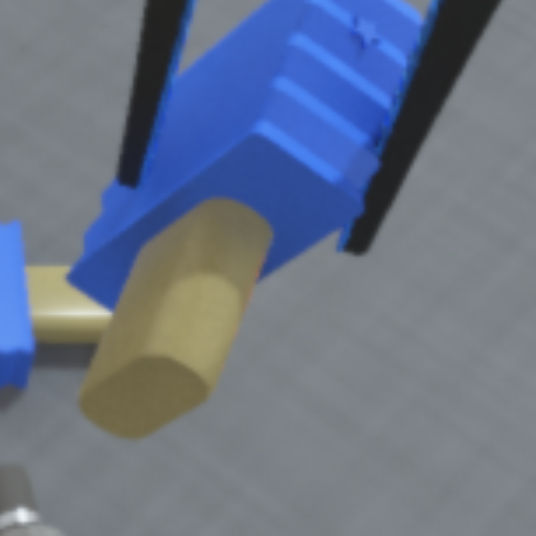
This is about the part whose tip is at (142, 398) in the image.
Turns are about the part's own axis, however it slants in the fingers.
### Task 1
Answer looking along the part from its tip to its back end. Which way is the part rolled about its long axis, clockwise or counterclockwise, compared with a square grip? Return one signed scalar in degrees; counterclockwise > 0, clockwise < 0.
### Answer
-25
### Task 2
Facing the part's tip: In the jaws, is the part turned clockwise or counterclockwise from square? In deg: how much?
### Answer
Clockwise, 25°
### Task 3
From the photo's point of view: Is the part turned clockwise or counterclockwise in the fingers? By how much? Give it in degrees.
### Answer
Clockwise, 25°
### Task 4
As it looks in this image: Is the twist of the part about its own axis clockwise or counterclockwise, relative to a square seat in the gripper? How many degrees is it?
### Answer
Clockwise, 25°
